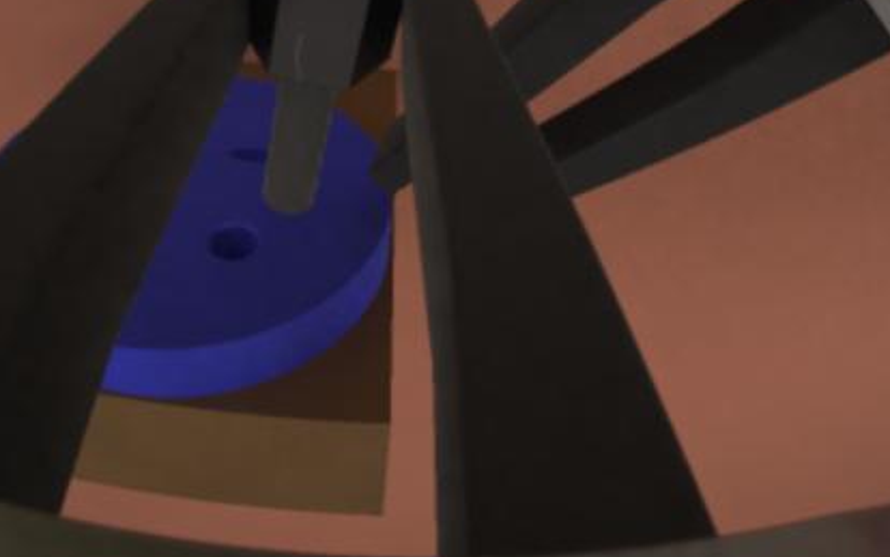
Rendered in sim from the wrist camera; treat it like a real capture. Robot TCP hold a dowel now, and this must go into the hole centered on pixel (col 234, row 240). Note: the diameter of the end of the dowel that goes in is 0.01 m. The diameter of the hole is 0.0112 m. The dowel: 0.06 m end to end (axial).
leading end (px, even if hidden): (287, 200)
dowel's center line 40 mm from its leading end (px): (318, 30)
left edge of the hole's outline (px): (209, 242)
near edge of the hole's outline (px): (234, 258)
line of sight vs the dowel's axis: 44 degrees
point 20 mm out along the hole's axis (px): (227, 170)
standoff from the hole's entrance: 22 mm
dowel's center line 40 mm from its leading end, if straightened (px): (282, 16)
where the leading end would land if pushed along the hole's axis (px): (291, 276)
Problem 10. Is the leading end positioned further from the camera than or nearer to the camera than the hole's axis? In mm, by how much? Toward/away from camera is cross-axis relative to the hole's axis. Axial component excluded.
nearer, 12 mm
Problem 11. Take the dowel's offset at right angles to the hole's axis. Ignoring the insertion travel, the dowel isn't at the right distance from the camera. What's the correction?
Move it farther from the camera.
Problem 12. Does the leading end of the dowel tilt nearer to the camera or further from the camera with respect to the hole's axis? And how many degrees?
further, 7 degrees
